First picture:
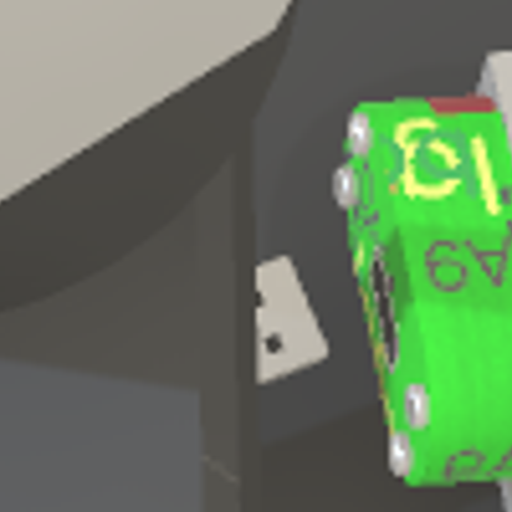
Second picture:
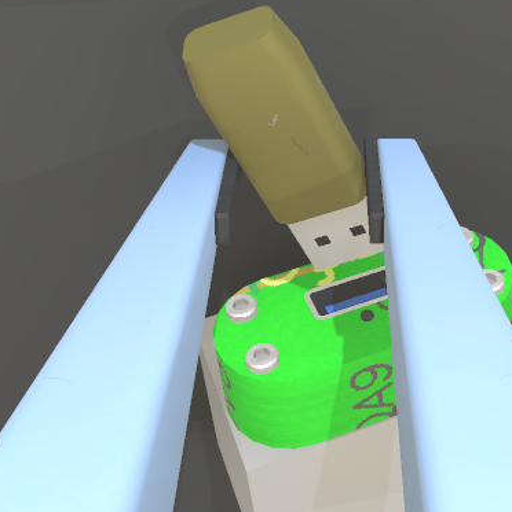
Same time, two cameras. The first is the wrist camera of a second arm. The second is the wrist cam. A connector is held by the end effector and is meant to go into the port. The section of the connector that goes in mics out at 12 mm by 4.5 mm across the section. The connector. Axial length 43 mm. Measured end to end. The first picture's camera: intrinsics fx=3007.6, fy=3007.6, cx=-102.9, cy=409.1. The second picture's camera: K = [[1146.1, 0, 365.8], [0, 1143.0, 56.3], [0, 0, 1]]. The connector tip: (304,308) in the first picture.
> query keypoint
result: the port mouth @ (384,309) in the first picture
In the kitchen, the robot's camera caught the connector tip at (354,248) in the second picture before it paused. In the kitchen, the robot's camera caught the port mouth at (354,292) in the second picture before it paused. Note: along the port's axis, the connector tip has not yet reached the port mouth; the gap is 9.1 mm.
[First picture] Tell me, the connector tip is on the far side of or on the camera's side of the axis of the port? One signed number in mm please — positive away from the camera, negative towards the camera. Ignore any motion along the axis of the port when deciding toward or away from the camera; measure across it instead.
-0.4

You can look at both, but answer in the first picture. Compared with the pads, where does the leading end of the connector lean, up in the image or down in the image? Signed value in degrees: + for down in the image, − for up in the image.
-22.2

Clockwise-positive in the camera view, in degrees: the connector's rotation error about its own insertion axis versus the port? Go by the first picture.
20.2°

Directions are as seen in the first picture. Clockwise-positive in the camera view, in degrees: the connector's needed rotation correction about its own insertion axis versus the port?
-20.2°

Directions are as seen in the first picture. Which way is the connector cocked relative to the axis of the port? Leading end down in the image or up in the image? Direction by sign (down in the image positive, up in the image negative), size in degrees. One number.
-15.9

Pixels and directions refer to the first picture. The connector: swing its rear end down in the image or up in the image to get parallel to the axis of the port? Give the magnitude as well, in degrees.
Up, 15.9 degrees

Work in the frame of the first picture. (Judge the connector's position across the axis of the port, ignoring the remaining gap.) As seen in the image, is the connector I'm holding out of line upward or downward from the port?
upward

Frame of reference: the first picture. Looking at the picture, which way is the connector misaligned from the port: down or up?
Up

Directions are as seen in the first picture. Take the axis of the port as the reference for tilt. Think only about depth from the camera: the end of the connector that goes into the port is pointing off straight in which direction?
Away from the camera

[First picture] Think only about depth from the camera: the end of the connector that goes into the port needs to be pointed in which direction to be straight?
Toward the camera
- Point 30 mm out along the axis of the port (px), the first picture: (117,329)
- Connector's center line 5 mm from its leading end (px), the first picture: (264,323)
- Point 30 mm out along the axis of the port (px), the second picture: (338,130)
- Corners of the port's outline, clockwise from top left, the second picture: (308,294), (387,268), (400,290), (319,317)
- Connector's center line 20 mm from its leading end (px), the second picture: (300,156)
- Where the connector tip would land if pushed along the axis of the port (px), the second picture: (359,294)
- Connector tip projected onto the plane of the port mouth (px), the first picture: (385,302)

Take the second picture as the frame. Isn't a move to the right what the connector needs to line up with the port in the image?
No

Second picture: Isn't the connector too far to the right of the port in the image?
Yes
